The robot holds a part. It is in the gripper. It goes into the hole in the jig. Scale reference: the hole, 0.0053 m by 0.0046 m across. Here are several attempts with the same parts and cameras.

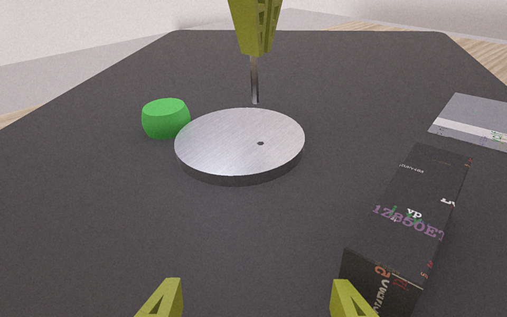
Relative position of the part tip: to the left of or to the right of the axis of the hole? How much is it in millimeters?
2.5 mm left

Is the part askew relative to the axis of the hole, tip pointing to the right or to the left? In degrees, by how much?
0°
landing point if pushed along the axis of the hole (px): (256, 127)

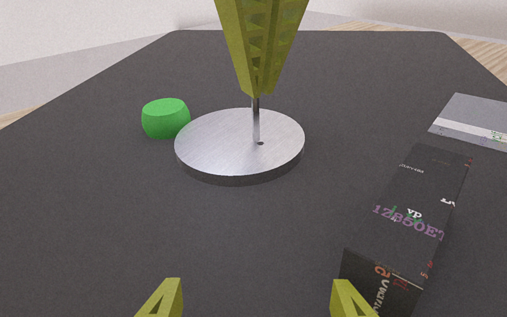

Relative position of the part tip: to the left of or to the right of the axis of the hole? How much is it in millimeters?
2.8 mm left

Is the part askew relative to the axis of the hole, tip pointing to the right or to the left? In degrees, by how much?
1° left
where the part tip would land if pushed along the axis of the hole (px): (256, 141)

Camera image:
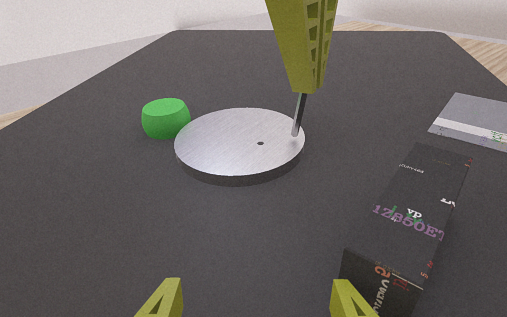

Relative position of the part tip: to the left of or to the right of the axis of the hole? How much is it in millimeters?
22.6 mm right

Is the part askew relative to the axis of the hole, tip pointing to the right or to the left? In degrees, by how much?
8° left
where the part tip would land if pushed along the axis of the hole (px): (294, 138)

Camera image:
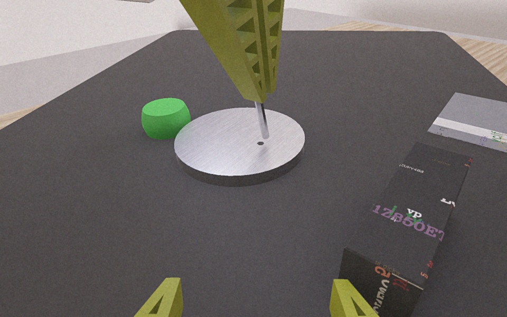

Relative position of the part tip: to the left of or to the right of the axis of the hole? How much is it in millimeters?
3.7 mm right

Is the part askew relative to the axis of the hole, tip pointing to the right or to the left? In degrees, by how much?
8° right
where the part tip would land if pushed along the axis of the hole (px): (266, 142)

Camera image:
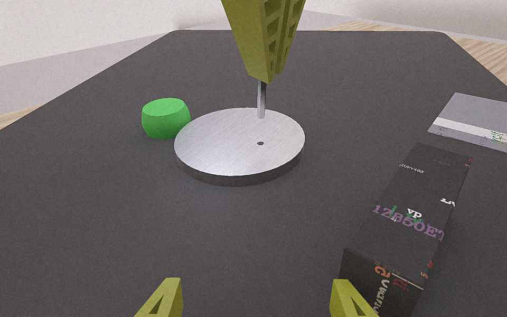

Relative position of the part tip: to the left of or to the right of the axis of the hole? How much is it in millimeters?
0.8 mm right

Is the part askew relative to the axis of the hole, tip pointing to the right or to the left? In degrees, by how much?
3° left
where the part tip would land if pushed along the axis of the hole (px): (261, 145)

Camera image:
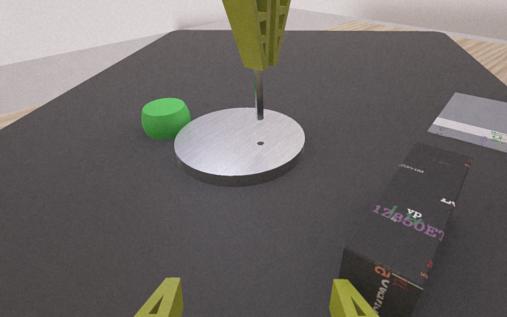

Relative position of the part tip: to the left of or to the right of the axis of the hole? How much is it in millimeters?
0.0 mm

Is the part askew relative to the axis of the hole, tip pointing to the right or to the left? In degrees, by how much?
0°
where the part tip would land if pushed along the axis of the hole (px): (260, 143)

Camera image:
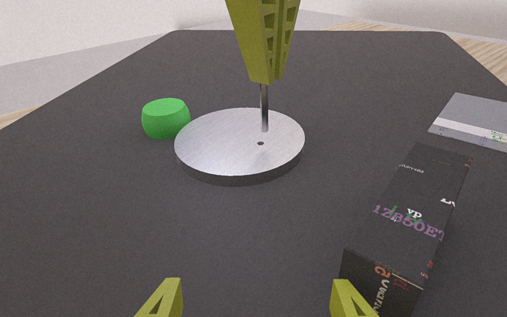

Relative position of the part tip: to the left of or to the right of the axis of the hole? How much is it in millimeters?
2.9 mm right

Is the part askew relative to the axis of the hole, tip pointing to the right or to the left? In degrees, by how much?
0°
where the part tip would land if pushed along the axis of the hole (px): (264, 144)
